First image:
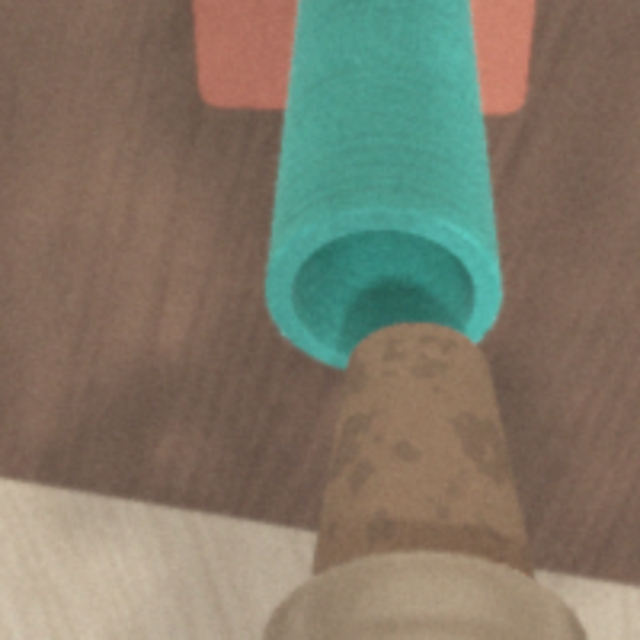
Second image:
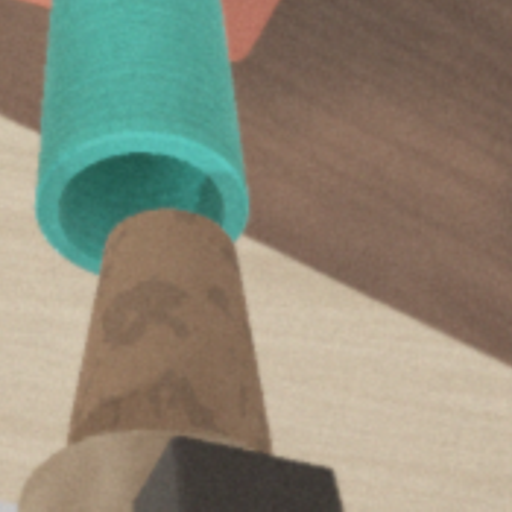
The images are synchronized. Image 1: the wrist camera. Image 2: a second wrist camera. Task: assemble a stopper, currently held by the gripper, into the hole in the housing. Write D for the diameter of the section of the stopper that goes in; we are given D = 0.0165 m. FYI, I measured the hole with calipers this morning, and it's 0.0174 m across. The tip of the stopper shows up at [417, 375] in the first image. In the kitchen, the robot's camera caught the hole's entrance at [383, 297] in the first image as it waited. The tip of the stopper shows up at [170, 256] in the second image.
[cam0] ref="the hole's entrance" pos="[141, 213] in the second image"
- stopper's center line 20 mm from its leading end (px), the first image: [422, 598]
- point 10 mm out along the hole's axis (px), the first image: [383, 390]
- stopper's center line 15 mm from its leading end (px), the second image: [169, 405]
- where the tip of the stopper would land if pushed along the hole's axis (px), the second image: [167, 197]
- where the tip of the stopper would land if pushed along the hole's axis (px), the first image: [415, 310]

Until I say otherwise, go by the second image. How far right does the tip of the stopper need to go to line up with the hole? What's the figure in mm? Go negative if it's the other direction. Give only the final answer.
-2.8

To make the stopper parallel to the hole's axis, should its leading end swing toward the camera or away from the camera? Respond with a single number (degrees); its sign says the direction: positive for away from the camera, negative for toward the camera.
-1

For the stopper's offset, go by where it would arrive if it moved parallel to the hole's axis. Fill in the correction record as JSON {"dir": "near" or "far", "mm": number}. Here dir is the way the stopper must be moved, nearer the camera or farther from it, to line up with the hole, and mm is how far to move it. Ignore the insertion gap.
{"dir": "far", "mm": 2.2}

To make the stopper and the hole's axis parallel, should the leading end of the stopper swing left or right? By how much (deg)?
left, 3°

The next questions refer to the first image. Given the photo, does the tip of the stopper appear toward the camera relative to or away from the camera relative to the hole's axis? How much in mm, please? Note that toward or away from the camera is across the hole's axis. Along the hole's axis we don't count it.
away, 1.8 mm

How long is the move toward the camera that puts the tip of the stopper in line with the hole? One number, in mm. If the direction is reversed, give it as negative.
1.8

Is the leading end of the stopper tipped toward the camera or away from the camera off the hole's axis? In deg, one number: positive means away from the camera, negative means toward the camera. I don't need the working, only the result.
3
